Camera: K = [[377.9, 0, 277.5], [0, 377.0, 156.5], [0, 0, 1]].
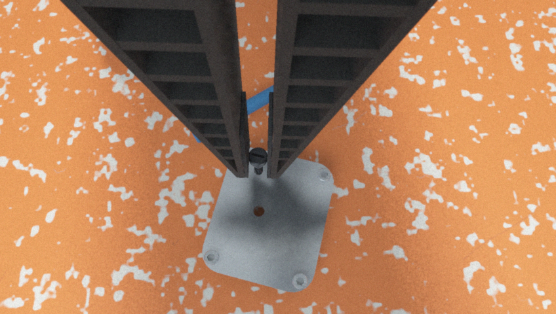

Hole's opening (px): x=258, y=211
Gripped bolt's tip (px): x=258, y=171
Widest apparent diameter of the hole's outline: 11 px
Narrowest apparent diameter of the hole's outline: 11 px
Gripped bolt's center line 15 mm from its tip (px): x=258, y=159
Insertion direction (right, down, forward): [0.02, 0.33, 0.94]
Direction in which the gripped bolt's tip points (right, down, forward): [-0.04, 0.36, 0.93]
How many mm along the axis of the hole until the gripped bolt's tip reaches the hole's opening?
Unclear when looking along the axis: about 7 to 26 mm. A look from the side would settle it.
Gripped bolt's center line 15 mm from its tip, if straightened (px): x=256, y=160
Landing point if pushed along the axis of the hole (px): x=260, y=178
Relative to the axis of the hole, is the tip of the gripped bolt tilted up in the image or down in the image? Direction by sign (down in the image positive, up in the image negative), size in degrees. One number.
+2.0
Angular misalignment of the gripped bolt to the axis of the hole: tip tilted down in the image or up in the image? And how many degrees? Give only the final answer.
Down, 2.0°
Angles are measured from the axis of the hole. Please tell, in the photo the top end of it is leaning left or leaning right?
right
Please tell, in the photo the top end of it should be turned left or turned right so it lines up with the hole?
left
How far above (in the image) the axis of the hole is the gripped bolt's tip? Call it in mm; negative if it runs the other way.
+15.6
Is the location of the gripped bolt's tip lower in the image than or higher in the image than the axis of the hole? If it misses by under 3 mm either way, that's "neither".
Higher
